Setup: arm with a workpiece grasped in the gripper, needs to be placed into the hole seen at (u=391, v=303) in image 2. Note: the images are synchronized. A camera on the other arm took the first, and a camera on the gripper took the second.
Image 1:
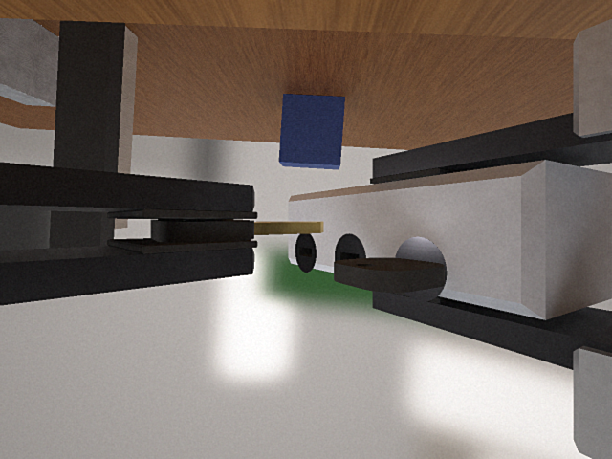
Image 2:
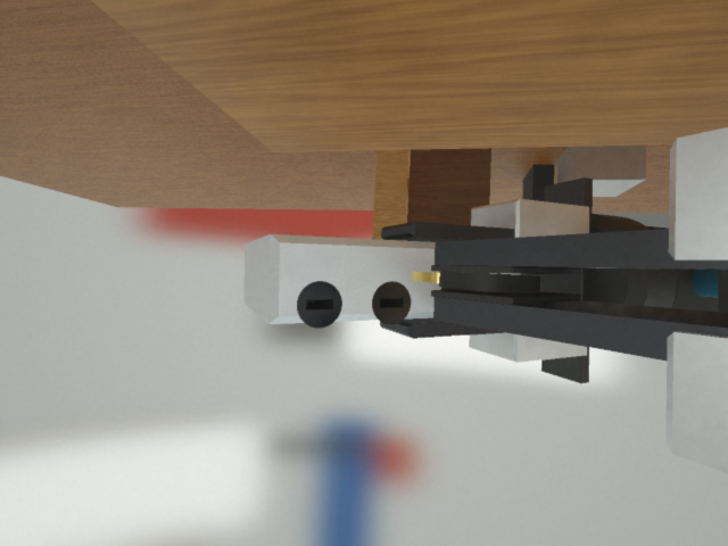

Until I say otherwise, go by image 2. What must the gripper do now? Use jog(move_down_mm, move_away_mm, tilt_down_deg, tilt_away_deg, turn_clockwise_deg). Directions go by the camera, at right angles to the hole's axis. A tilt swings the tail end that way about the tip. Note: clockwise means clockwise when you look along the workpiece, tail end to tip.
jog(9.2, -0.9, 0, -2, -2)
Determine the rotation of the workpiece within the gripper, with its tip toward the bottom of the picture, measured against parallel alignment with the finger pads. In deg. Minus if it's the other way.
-1
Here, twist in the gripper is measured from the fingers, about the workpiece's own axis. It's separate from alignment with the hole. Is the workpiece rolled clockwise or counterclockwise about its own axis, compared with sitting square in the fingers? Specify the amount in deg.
2 degrees clockwise
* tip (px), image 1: (321, 226)
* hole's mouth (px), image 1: (349, 258)
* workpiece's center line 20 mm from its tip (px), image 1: (249, 228)
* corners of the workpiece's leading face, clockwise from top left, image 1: (318, 221), (323, 221), (323, 232), (318, 231)
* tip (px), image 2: (415, 276)
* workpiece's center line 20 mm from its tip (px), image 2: (458, 279)
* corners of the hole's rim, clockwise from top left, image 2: (380, 298), (403, 298), (403, 307), (379, 308)
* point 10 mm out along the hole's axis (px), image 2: (407, 306)
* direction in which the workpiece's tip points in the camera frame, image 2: [-0.42, -0.01, 0.91]
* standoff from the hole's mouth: 1.10 cm
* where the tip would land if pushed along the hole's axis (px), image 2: (398, 274)
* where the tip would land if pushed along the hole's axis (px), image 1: (354, 226)
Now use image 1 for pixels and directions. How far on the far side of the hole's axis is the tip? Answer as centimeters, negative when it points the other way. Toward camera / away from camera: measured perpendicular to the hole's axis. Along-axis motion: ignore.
-0.28
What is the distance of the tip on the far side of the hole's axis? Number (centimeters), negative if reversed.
-0.28
